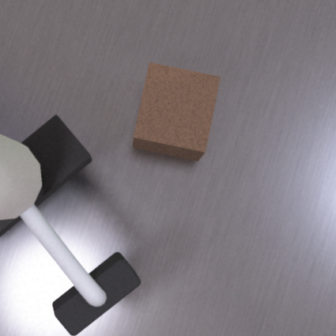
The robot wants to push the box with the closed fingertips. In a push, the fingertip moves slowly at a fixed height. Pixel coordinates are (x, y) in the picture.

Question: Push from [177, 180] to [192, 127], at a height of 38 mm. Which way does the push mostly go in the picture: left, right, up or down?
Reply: up

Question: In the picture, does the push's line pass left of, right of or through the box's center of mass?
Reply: Right of it

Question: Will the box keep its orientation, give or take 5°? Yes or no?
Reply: No
